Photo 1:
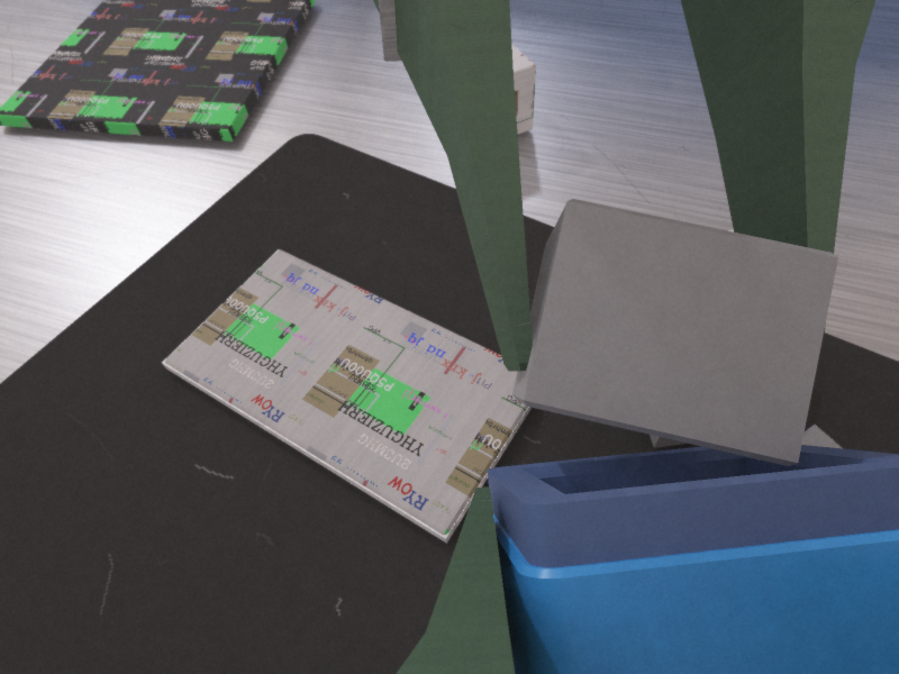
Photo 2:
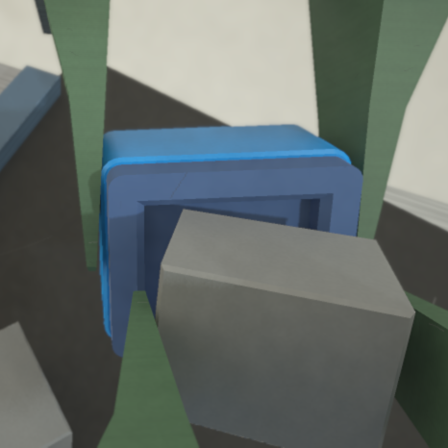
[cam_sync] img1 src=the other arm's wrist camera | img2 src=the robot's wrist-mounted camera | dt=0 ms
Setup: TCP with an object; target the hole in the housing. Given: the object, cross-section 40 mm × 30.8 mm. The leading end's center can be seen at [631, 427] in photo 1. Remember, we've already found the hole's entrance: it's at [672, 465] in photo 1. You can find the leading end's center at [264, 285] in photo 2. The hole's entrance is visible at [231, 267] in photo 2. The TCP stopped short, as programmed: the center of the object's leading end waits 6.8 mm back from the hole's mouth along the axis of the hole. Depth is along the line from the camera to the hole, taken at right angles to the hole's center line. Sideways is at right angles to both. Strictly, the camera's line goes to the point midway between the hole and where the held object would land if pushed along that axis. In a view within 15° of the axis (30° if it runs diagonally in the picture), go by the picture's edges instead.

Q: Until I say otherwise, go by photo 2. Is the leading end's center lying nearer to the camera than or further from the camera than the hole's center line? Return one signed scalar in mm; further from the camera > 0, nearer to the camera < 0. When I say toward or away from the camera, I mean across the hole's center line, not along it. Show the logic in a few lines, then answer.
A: Photo 2: leading end at [264, 285], hole at [231, 267]
Photo 1: leading end at [631, 427], hole at [672, 465]
Let g be the gap along the axis, d the offset away from photo 2's camera, and s the offset to the right in photo 2
s ≈ 4.4 mm
In photo 2 it looks 6.8 mm out along the axis: 0.54 g + 0.84 d - 0.03 s = 6.8
In photo 1 it looks 6.6 mm out along the axis: 0.99 g + 0.08 d - 0.09 s = 6.6
Solving: g = 6.8 mm, d = 3.9 mm
So: 3.9
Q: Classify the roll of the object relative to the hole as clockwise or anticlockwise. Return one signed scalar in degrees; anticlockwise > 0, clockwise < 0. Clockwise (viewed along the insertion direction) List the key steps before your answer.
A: Across its leading end, its midline runs from [179, 269] to [356, 303]
Matched to the hole, that would run from [179, 276] to [357, 295]
So it's rolled about 5° clockwise
So: -5
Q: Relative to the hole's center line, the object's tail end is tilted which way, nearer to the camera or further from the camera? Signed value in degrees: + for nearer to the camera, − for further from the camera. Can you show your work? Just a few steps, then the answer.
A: Leading end at [264, 285]
30 mm back along its center line: [266, 362]
If it were straight, that would be at [321, 376]
The difference has a component of 29.9 px nearer to the camera
At about 4.71 px/mm, that's 29.9 / 4.71 = 6.3 mm
Its tail end leans asin(6.3 / 30) = 12° that way, so its leading end points further from the camera
So: 12
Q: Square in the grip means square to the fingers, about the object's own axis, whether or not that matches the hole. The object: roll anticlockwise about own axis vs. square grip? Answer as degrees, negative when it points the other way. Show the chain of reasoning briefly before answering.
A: Across its leading end, its midline runs from [179, 269] to [356, 303]
Square in the fingers, that would run from [179, 277] to [358, 294]
So it's rolled about 6° clockwise
So: -6
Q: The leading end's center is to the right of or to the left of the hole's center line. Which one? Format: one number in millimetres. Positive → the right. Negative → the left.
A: 4.4
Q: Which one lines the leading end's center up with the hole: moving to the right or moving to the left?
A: left
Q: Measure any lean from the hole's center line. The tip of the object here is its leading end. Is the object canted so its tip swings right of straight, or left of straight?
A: Right
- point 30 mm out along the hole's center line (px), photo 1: [649, 289]
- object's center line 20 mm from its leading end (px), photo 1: [656, 313]
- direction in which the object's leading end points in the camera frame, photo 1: [-0.22, 0.97, -0.05]
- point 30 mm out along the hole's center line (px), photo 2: [275, 346]
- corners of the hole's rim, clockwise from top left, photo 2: [145, 208], [324, 201], [311, 321], [145, 328]
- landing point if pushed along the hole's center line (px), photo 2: [255, 271]
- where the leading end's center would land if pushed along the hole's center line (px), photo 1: [636, 468]
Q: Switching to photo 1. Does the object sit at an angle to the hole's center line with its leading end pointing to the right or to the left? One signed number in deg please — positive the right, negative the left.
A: -18
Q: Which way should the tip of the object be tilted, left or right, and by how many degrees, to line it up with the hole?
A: Right, 18 degrees
